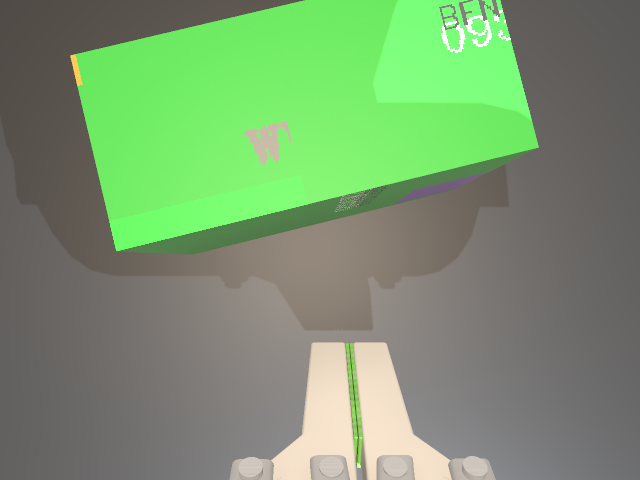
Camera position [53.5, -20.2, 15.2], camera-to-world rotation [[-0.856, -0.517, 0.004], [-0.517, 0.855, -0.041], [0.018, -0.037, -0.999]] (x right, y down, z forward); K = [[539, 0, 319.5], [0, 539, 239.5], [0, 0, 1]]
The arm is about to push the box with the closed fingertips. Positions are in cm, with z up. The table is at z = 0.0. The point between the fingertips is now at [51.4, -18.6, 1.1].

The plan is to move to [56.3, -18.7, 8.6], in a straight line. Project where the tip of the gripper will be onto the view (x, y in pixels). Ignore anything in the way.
[55, 246]

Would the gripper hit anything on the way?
No.

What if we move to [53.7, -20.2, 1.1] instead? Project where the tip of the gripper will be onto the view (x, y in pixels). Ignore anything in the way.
[305, 258]

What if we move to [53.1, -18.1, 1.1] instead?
[281, 338]
